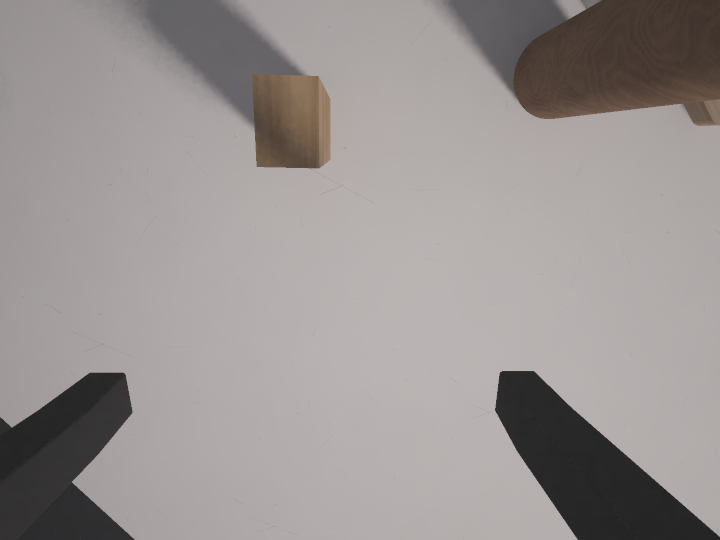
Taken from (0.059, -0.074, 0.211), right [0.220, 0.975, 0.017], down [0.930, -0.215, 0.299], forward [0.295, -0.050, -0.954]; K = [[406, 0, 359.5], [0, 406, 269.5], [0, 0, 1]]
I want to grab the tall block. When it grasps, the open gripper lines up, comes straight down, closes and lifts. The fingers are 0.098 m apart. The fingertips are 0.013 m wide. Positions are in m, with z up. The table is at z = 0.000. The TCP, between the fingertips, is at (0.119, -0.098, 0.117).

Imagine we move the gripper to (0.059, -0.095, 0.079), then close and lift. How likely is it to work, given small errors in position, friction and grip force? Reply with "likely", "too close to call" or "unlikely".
unlikely
